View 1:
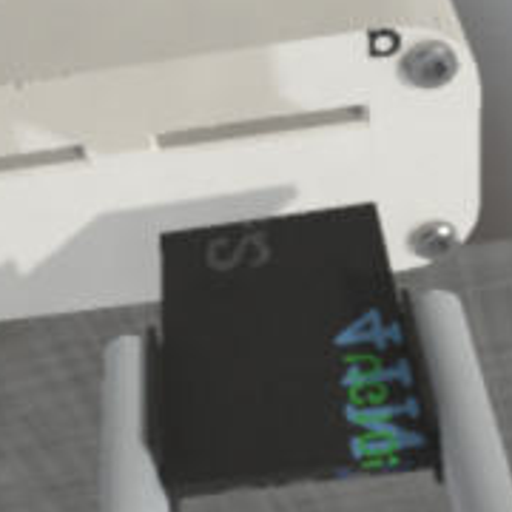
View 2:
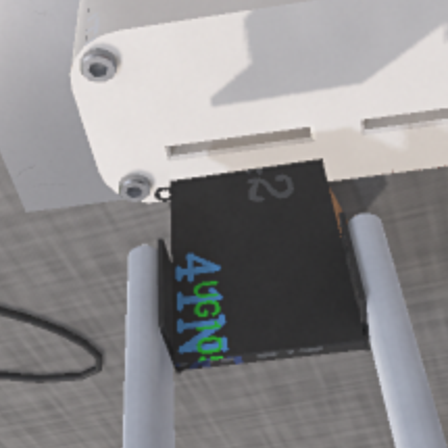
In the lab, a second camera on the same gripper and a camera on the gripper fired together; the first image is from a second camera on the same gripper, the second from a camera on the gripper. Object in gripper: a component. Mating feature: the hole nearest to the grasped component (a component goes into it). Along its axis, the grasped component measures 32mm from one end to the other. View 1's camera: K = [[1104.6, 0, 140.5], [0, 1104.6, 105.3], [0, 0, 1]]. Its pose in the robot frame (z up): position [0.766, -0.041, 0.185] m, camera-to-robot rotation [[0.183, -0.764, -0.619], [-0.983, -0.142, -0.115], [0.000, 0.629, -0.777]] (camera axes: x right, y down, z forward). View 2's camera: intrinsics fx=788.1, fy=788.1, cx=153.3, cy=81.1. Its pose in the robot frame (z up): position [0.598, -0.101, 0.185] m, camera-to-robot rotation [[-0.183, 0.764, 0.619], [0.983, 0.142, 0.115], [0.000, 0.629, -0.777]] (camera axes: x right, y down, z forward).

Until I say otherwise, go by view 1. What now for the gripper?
Shift the component 4.0 mm closer to the camera. Then guide it straight in.
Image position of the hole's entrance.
[259, 130]
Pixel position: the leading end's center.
[267, 222]
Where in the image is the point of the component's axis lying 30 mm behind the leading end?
[297, 459]
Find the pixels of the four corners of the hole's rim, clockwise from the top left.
[154, 137], [363, 108], [364, 123], [158, 153]
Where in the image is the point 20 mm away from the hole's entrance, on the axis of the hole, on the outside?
[275, 257]
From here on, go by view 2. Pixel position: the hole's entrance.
[240, 144]
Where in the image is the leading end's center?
[245, 173]
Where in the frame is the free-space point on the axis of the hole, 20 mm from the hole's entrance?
[251, 235]
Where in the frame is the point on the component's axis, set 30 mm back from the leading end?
[267, 342]
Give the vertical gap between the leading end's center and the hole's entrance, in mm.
11.0 mm
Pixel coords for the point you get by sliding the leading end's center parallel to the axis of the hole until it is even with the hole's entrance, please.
[240, 126]
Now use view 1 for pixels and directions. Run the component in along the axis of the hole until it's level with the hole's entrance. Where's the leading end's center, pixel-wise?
[259, 156]
